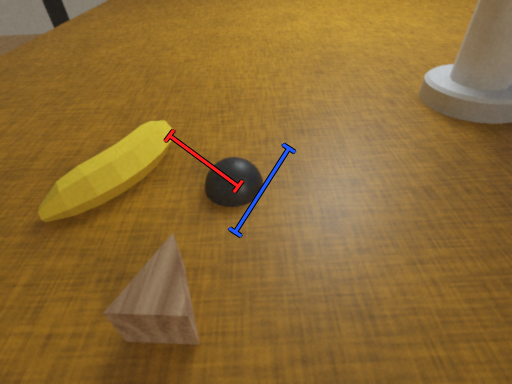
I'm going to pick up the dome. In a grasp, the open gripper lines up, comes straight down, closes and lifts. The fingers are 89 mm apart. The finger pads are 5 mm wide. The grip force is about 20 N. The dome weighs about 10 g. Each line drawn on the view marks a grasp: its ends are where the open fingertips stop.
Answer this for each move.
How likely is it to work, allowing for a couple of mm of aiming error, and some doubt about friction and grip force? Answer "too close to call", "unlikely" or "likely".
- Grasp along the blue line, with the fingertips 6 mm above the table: unlikely
